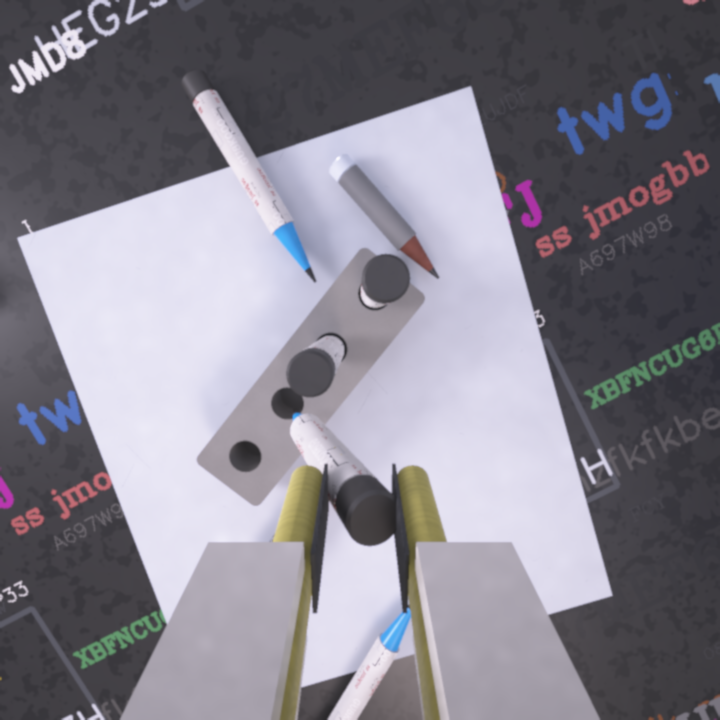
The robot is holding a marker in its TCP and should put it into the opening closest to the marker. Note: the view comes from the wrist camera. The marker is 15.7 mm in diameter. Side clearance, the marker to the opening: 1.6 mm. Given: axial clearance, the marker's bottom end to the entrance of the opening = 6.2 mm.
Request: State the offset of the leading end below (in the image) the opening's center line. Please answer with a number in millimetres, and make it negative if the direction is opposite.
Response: 4
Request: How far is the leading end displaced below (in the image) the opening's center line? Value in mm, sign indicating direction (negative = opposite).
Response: 4
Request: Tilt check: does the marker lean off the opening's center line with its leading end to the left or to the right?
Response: left
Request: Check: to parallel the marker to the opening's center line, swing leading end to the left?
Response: no
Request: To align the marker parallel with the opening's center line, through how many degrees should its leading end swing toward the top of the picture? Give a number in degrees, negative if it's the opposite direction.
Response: 0
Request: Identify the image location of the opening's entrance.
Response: (287, 403)
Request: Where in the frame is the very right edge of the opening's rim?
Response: (303, 403)
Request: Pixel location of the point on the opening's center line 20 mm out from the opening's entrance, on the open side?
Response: (281, 411)
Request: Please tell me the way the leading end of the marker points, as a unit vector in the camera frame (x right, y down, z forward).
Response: [-0.30, -0.09, 0.95]
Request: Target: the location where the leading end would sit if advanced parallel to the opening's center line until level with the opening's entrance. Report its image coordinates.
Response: (296, 411)
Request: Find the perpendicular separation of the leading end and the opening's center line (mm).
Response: 7
